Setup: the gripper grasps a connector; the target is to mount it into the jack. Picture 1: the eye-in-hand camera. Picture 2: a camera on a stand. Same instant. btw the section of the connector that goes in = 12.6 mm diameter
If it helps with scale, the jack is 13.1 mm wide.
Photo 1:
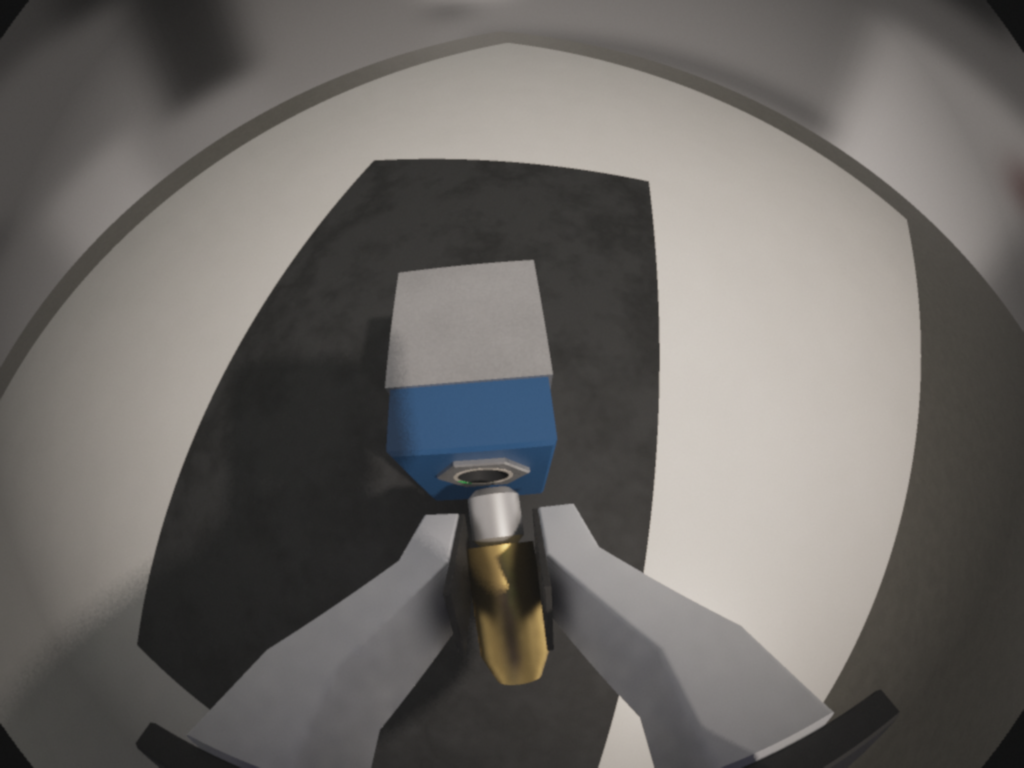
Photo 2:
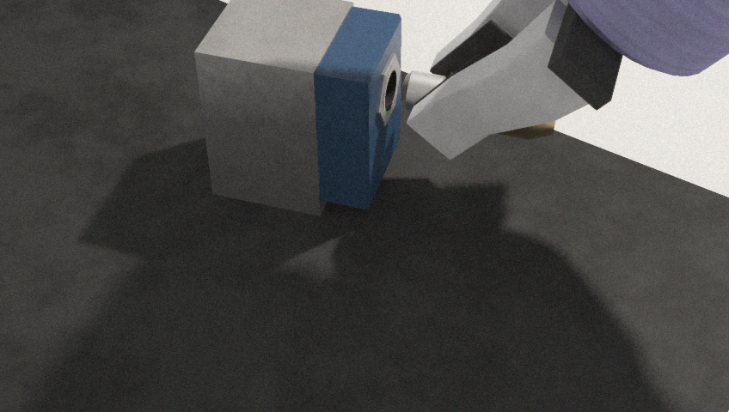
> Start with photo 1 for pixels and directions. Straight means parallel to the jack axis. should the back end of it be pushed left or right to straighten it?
left

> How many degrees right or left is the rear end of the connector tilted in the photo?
4° right.

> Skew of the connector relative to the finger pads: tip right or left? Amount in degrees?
left, 3°

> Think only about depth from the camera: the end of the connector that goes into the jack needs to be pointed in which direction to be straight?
Away from the camera

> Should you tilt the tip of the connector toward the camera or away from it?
away

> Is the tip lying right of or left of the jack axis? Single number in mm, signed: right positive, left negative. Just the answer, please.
2.0
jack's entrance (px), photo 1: [483, 476]
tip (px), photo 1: [492, 490]
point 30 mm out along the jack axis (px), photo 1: [491, 595]
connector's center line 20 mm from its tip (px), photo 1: [502, 569]
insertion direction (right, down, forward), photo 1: [-0.08, -0.87, 0.49]
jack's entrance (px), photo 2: [390, 90]
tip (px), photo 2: [403, 88]
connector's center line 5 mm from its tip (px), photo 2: [419, 91]
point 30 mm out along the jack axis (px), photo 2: [483, 107]
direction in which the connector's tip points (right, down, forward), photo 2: [-0.97, -0.20, 0.14]
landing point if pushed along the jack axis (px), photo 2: [392, 86]
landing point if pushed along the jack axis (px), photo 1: [491, 475]

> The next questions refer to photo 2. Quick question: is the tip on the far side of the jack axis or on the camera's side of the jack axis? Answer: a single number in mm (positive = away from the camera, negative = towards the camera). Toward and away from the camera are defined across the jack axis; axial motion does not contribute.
1.5

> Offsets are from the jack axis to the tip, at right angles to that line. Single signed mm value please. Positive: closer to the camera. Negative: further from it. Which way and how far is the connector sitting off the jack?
-1.5

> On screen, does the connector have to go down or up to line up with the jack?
Down

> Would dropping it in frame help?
Yes
